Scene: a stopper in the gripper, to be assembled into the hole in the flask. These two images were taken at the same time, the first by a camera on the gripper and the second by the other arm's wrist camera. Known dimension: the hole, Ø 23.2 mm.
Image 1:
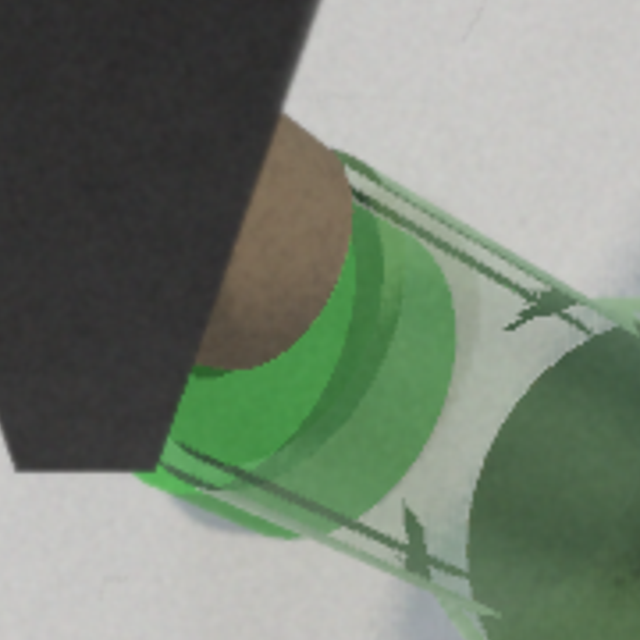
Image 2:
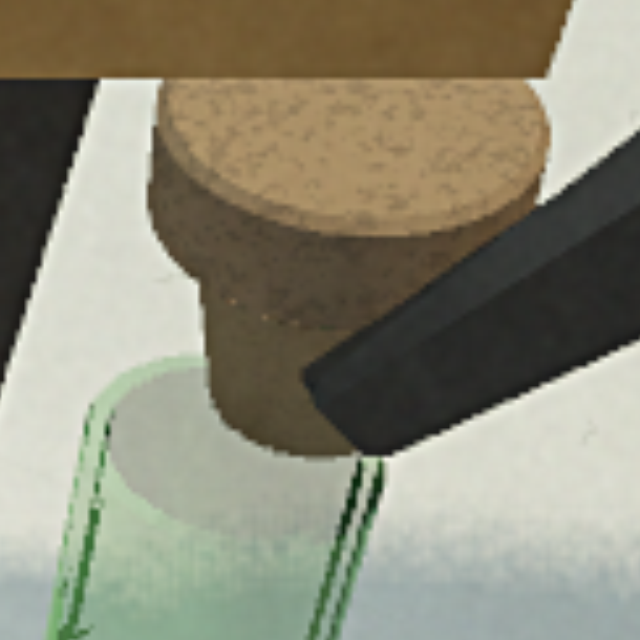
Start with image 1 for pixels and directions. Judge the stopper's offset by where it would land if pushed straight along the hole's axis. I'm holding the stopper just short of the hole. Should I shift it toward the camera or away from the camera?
I should shift it away from the camera.
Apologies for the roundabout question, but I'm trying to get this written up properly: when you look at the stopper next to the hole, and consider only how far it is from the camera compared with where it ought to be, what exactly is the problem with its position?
It's too close to the camera
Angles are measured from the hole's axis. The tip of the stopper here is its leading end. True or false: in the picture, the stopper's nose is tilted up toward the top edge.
True
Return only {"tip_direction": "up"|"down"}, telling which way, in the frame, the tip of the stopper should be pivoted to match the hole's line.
{"tip_direction": "down"}
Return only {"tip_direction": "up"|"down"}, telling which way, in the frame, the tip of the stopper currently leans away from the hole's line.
{"tip_direction": "up"}
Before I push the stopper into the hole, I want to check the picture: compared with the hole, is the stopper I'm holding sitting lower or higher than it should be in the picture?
higher
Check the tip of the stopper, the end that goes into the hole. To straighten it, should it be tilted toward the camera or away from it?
Away from it
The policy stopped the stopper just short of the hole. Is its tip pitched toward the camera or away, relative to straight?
Its tip is pitched toward the camera.
